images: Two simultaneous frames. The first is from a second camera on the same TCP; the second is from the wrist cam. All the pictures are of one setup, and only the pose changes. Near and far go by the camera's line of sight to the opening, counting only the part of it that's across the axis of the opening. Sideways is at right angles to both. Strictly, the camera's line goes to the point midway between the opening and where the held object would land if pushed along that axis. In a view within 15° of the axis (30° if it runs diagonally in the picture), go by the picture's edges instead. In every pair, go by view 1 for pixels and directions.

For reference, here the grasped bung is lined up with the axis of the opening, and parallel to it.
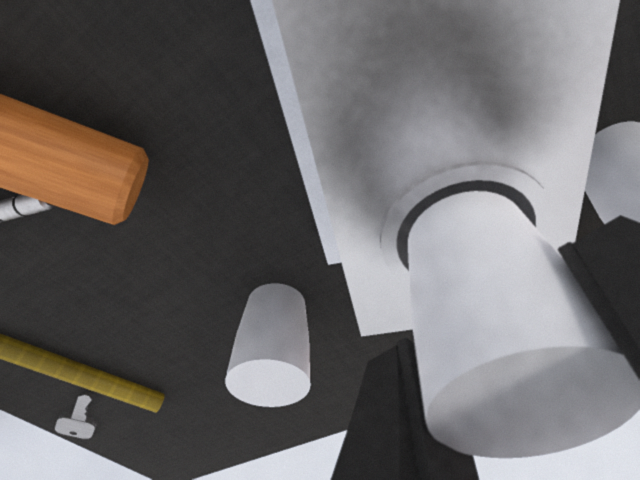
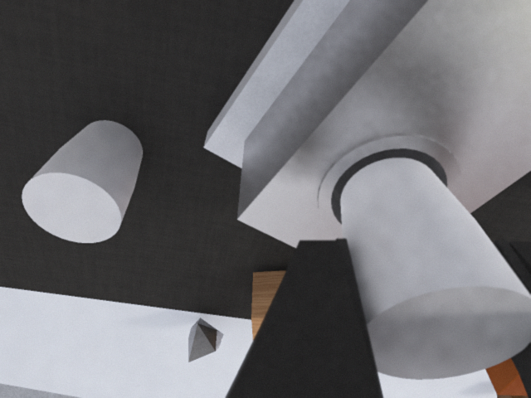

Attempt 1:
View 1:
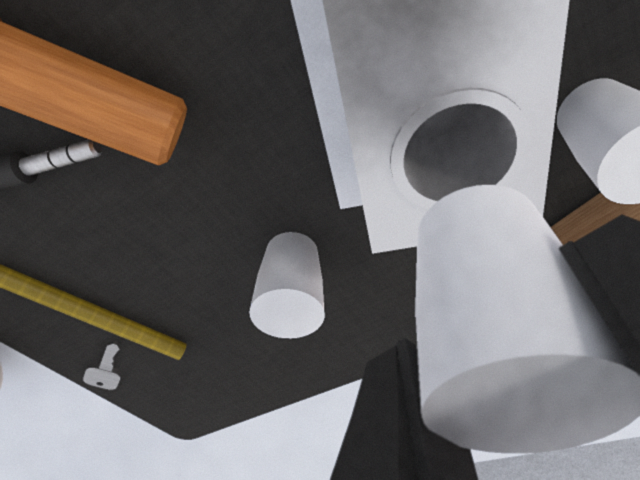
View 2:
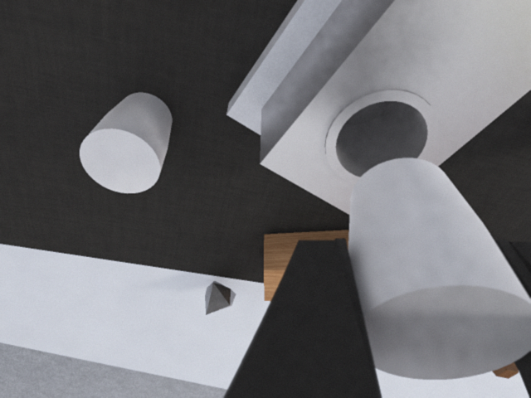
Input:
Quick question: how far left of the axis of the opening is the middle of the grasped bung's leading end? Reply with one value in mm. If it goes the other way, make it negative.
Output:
3.2
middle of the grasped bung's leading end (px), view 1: (476, 231)
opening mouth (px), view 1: (459, 156)
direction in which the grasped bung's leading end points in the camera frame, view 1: [0.06, -0.68, 0.73]
